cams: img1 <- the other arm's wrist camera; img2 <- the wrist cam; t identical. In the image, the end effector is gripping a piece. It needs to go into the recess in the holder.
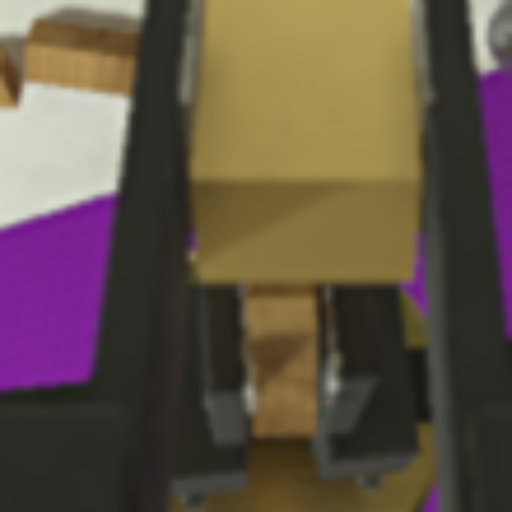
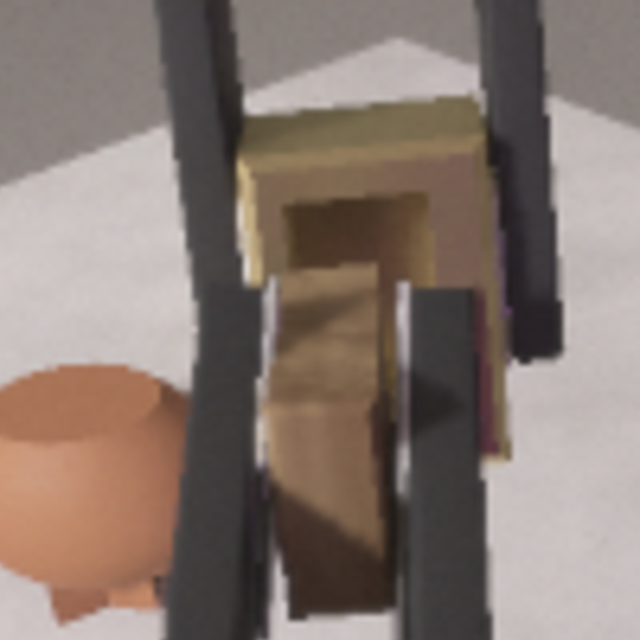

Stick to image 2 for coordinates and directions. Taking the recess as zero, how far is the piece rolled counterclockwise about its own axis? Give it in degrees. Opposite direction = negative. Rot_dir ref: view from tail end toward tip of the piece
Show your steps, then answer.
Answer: Across its tip, its midline runs from [301, 360] to [377, 353]
Matched to the recess, that would run from [301, 360] to [377, 353]
So it's rolled about 0°
Answer: 0
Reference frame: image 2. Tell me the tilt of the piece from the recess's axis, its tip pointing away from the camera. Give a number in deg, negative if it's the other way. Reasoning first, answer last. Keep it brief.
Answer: Tip at [339, 356]
30 mm back along its center line: [332, 495]
If it were straight, that would be at [332, 495]
The difference has a component of 0.0 px closer to the camera
At about 11.69 px/mm, that's 0.0 / 11.69 = 0.0 mm
Its tail end leans asin(0.0 / 30) = 0° that way
Answer: 0
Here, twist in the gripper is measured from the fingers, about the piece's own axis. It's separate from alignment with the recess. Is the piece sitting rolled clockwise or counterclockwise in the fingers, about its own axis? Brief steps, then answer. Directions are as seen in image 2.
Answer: Across its tip, its midline runs from [301, 360] to [377, 353]
Square in the fingers, that would run from [301, 355] to [378, 357]
So it's rolled about 7° counterclockwise
Answer: Counterclockwise
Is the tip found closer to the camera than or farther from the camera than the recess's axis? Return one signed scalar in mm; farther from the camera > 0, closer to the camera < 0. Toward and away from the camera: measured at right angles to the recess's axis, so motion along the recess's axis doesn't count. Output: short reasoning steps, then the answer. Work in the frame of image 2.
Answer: Image 2: tip at [339, 356], recess at [366, 311]
Image 1: tip at [282, 236], recess at [300, 176]
Let g be the gap along the axis, d the offset away from image 2's camera, and s the offset to the right in image 2
s ≈ -2.4 mm
In image 2 it looks 4.3 mm out along the axis: 0.34 g + 0.94 d + 0.02 s = 4.3
In image 1 it looks 7.5 mm out along the axis: 0.65 g - 0.75 d - 0.08 s = 7.5
Solving: g = 11.7 mm, d = 0.4 mm
Answer: +0.4
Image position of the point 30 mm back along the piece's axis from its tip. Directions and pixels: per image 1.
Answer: [286, 368]
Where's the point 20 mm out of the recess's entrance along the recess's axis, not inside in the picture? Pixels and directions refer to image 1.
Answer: [301, 275]
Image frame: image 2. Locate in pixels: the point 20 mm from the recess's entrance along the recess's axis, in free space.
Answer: [364, 387]
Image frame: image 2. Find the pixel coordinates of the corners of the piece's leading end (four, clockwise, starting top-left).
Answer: [291, 276], [369, 269], [386, 435], [310, 441]
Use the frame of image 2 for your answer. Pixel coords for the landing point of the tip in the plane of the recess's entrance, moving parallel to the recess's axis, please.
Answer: [341, 314]
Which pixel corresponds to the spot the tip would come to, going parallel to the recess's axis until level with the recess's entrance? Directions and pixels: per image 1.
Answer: [280, 176]
